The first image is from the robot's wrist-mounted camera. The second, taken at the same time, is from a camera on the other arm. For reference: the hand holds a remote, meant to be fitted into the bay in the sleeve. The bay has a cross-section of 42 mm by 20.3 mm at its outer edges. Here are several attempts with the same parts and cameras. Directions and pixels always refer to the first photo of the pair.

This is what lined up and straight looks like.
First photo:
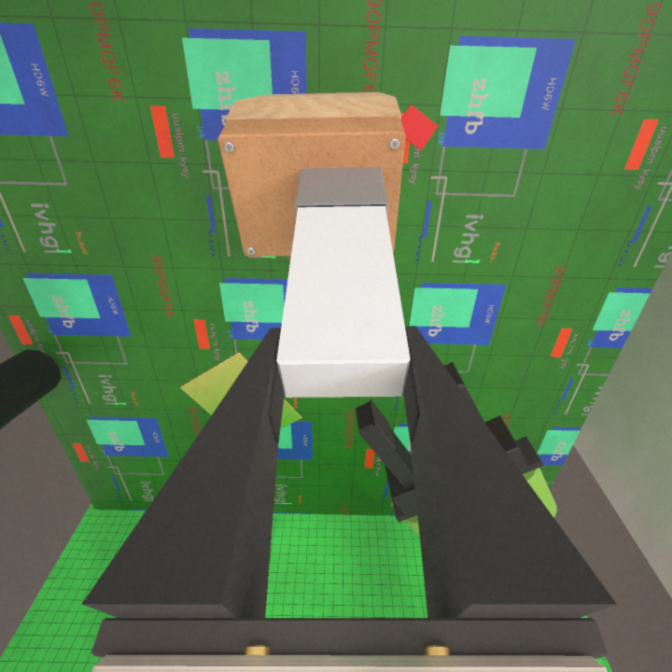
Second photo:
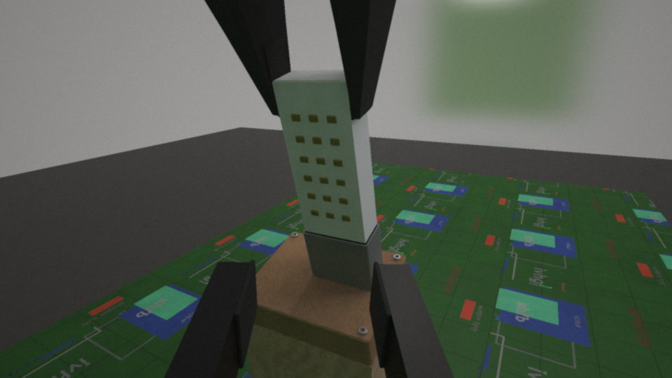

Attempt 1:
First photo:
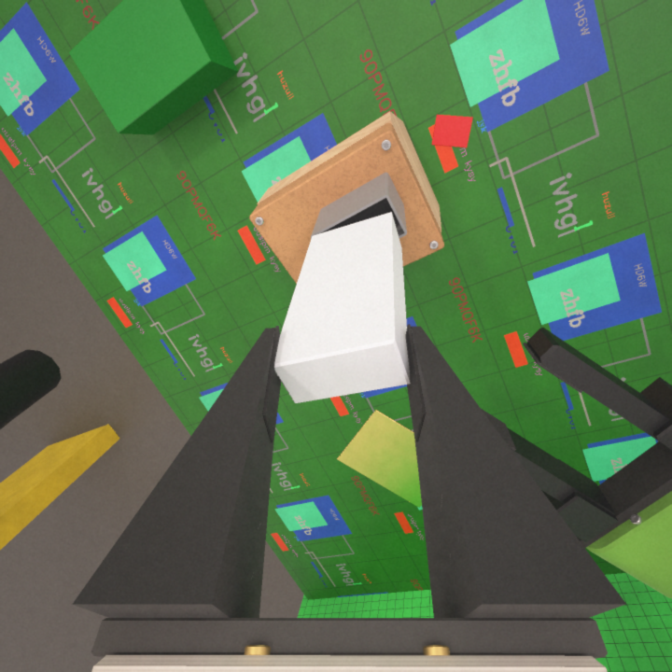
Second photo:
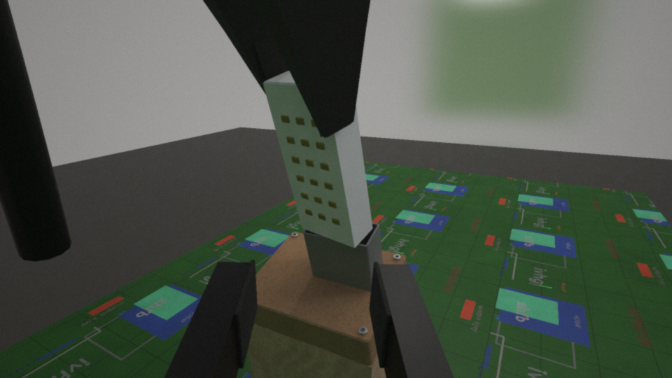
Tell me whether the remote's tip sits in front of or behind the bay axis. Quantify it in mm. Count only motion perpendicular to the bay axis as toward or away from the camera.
2.9 mm behind
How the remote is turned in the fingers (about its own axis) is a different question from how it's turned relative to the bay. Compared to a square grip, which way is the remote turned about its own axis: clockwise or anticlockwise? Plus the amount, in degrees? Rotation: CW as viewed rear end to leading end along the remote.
19° anticlockwise
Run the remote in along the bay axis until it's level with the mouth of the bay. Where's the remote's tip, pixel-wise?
(357, 240)
